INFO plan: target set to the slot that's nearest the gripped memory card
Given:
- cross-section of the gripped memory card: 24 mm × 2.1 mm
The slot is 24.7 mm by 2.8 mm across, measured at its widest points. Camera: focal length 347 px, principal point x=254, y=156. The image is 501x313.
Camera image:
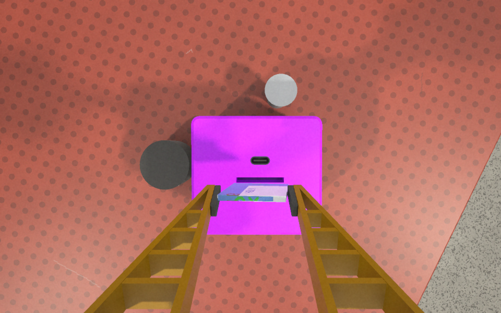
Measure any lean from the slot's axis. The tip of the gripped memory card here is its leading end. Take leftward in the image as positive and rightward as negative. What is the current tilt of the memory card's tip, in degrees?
-8°
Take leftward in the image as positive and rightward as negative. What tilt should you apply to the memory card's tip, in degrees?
8°
